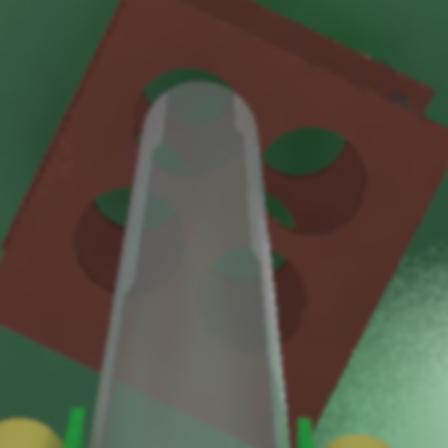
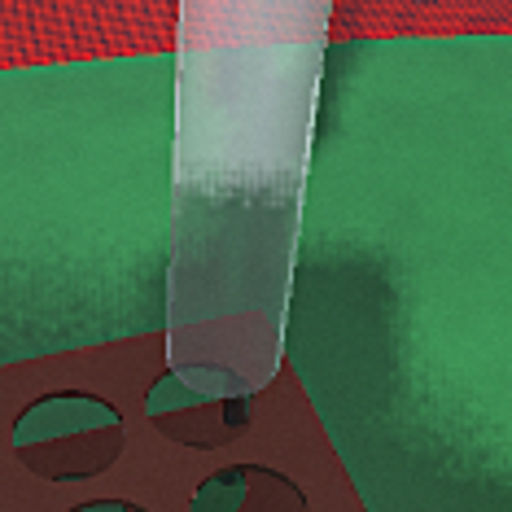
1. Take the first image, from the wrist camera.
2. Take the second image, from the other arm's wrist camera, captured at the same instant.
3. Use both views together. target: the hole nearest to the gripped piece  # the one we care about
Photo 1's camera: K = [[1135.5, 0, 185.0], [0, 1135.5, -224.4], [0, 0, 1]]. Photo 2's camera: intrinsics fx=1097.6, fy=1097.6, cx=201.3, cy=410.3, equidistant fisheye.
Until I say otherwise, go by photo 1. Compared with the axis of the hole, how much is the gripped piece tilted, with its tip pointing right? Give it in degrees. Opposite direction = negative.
0
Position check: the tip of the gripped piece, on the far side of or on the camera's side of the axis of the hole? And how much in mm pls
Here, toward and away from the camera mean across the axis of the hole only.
2.1 mm to the camera's side
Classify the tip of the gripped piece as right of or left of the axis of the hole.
Right
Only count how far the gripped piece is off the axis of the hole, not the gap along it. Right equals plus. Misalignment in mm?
2.0 mm
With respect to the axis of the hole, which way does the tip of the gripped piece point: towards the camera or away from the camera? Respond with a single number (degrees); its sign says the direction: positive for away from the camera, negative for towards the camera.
0
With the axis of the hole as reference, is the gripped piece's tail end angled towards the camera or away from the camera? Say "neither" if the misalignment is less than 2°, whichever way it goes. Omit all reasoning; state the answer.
neither
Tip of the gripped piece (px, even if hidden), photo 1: (200, 135)
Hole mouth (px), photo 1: (188, 122)
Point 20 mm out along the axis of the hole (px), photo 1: (186, 170)
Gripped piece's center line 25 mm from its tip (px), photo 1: (197, 204)
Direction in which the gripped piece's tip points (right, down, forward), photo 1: [0.03, -0.05, 1.00]
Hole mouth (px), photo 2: (201, 403)
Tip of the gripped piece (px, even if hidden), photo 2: (223, 358)
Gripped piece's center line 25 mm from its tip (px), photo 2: (233, 240)
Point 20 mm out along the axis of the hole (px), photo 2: (208, 319)
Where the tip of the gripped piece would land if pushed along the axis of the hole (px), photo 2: (219, 403)
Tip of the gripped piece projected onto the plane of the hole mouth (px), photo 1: (200, 110)
